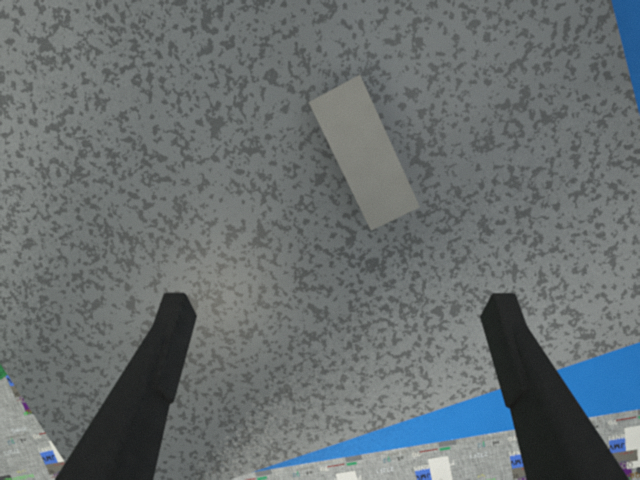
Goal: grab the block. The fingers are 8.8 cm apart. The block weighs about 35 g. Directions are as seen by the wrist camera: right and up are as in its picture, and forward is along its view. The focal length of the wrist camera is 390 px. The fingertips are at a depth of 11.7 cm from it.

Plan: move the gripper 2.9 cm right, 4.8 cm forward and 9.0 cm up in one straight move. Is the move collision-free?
Yes.

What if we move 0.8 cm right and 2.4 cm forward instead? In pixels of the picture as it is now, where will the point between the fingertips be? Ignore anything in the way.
[355, 293]

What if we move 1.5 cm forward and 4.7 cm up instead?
[335, 158]

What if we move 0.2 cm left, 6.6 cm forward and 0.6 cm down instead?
[325, 293]

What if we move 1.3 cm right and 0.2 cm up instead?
[378, 299]
